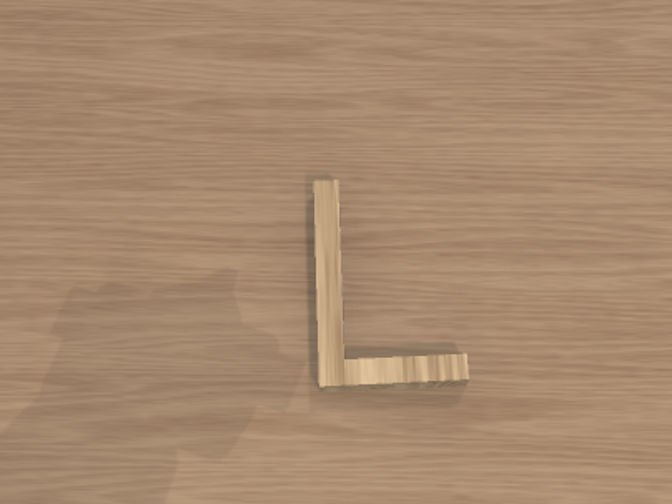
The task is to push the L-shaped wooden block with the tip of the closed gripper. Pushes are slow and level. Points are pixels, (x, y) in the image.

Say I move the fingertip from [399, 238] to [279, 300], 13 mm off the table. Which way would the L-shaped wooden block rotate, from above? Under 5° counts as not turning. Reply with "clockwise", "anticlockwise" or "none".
anticlockwise
